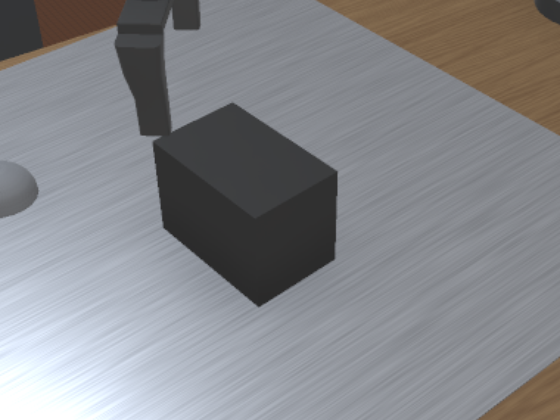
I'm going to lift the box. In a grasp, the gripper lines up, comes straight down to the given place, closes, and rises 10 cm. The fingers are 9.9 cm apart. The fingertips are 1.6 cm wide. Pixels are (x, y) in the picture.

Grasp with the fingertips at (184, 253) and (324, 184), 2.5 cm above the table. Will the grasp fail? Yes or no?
No
